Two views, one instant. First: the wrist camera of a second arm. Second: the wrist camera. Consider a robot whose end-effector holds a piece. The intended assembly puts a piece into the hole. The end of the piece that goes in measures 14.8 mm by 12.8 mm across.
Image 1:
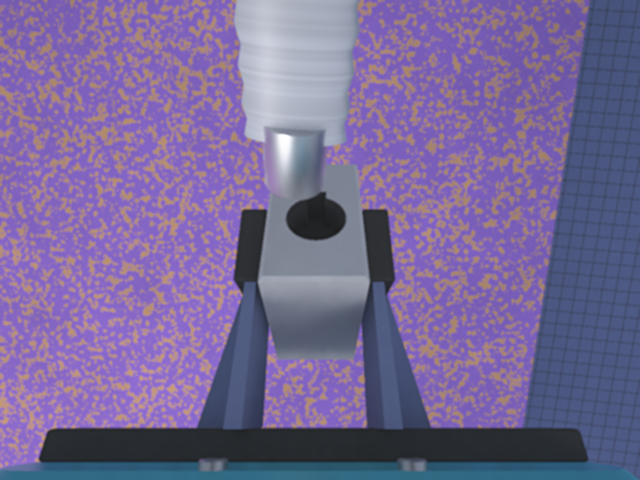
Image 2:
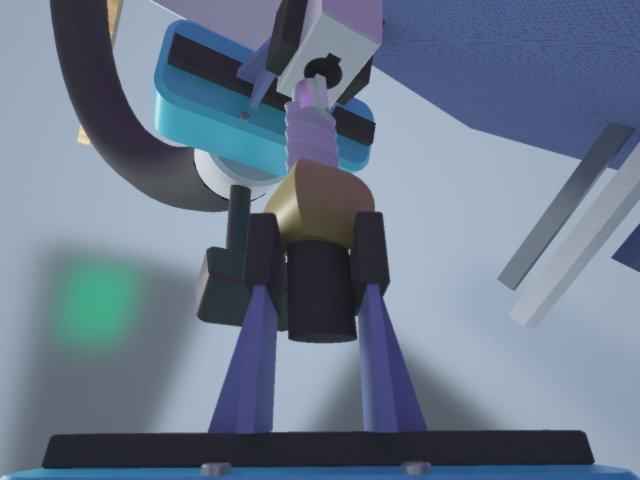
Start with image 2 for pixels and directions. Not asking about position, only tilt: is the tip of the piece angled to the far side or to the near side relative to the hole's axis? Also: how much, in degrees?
6° to the far side
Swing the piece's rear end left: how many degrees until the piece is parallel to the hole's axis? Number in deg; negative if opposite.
6
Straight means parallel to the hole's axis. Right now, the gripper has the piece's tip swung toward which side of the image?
Left
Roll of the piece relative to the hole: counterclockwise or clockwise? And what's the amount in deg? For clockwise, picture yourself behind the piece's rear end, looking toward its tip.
1° clockwise
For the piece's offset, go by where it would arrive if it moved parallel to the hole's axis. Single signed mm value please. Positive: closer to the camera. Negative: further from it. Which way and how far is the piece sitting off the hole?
1.4
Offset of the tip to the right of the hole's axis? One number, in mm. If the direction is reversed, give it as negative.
-4.3
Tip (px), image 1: (295, 183)
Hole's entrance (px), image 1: (316, 217)
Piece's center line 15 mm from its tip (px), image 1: (295, 114)
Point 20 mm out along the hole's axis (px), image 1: (315, 145)
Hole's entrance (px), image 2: (323, 74)
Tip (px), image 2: (309, 92)
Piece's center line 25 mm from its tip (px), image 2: (312, 146)
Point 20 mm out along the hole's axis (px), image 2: (319, 117)
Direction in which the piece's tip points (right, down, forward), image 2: [-0.05, -0.90, 0.43]
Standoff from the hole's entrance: 10.8 mm
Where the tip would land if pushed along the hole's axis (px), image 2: (312, 70)
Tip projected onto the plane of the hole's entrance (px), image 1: (297, 218)
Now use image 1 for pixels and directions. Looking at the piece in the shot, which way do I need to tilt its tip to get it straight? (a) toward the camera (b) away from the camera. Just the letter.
b
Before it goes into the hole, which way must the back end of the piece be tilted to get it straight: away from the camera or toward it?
The back end must be tilted 8° toward the camera.
